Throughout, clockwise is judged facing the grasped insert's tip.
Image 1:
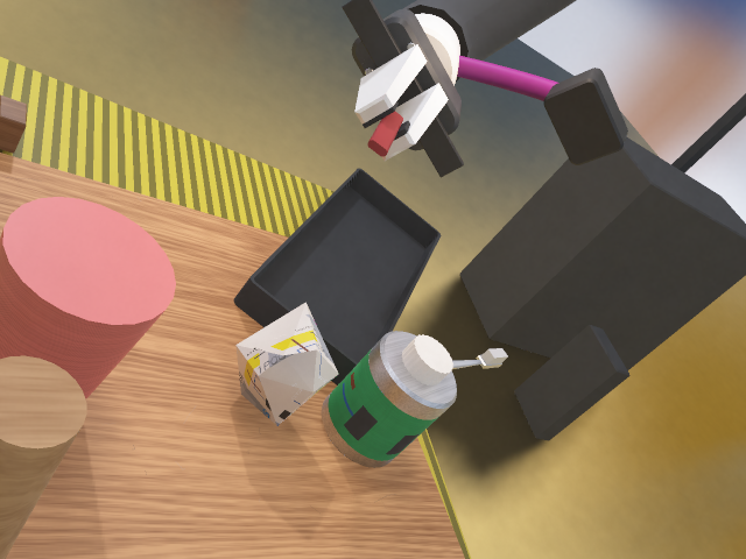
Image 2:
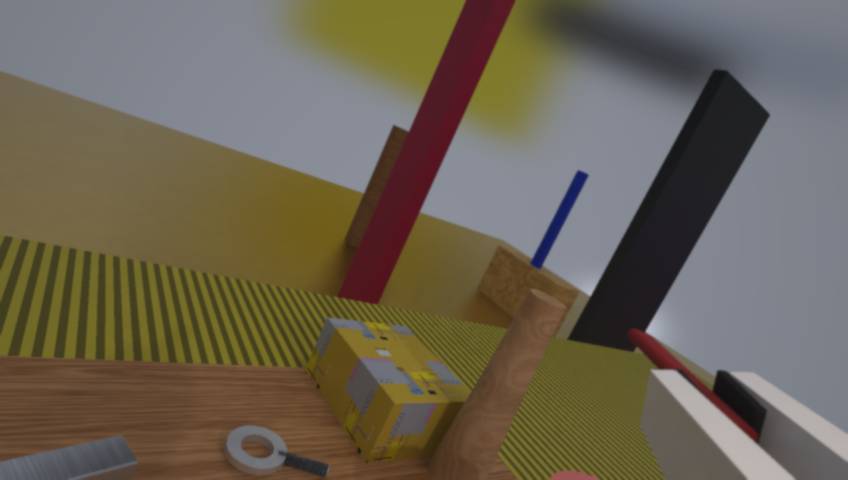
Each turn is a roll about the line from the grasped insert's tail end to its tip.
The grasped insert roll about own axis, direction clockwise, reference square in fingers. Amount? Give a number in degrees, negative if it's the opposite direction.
-23
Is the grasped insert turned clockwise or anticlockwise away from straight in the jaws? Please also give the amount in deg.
23° anticlockwise
